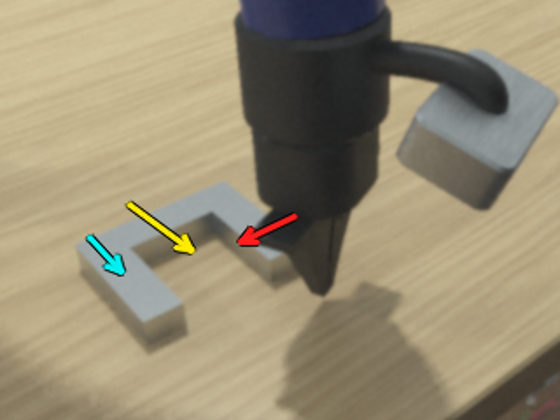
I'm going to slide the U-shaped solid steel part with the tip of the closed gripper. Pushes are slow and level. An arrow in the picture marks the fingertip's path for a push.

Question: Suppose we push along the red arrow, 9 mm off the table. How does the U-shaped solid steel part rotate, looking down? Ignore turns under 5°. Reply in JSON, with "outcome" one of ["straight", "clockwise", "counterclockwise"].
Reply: {"outcome": "clockwise"}
